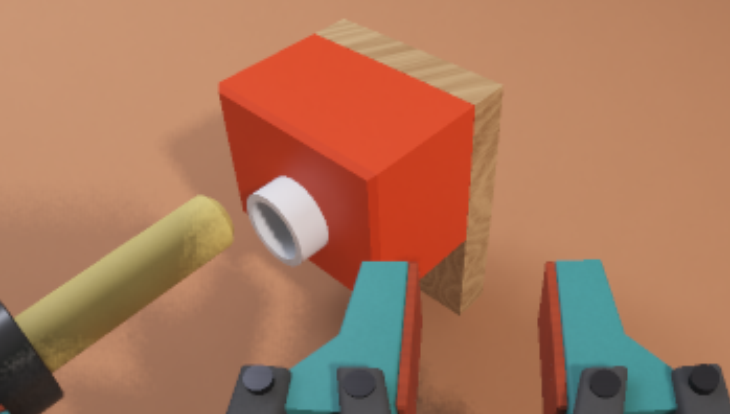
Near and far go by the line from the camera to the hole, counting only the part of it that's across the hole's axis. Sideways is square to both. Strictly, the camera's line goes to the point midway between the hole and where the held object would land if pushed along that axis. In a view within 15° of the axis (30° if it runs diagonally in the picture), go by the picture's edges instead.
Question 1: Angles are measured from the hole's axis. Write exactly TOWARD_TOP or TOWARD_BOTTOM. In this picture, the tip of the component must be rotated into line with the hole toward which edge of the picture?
TOWARD_BOTTOM

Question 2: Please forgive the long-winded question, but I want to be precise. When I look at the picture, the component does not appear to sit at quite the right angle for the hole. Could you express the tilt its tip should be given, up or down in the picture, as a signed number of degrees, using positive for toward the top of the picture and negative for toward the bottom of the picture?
-2°

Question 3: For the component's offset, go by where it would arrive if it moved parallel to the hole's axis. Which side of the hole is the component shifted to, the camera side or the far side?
The camera side, 13.3 mm.

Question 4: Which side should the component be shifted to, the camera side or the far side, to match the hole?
The far side, 13.3 mm.

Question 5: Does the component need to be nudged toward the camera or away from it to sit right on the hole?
Away from it

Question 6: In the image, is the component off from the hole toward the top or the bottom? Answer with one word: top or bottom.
top
